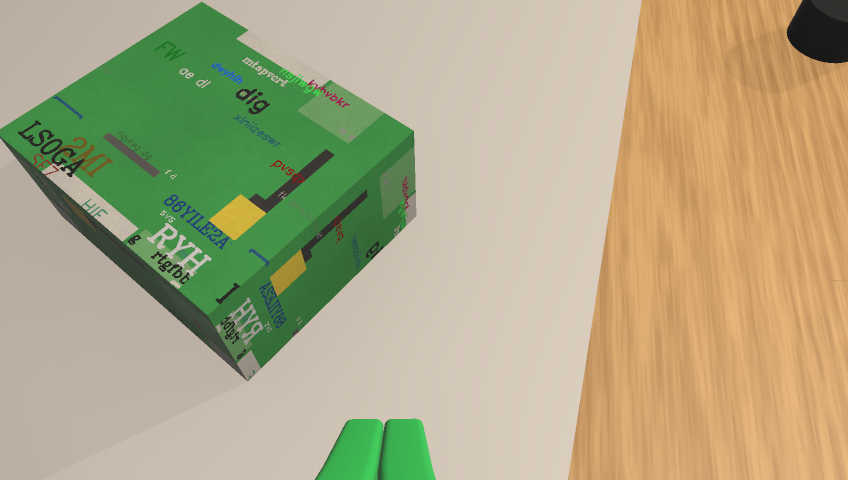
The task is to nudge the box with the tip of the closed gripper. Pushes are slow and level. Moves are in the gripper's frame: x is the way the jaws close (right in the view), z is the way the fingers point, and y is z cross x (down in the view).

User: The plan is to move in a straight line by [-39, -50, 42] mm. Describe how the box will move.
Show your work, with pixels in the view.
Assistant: The push goes from [384, 462] to [255, 231].
In the view, it goes mostly up.
The center of mass is at [223, 177]. Projected to the push's height, it's at [220, 171].
The push's line passes through the center of mass.
Pushing up, through the center of mass, slides it with almost no turn.
Answer: It slides along with almost no turn.

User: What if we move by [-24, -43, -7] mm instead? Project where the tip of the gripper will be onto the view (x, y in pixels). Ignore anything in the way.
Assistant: [267, 284]

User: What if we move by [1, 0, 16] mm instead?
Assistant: [392, 434]

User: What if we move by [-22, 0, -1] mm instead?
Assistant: [288, 465]
